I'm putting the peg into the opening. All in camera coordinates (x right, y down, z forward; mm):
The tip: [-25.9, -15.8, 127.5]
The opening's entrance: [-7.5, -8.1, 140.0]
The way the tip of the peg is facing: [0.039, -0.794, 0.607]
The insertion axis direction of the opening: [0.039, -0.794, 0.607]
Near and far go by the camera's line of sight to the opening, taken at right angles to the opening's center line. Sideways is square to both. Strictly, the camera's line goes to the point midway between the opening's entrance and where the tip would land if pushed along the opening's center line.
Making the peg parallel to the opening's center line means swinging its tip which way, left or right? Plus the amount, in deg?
0°

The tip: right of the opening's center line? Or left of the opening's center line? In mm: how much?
20.8 mm left

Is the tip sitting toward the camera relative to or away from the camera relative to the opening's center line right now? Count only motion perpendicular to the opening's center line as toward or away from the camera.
toward
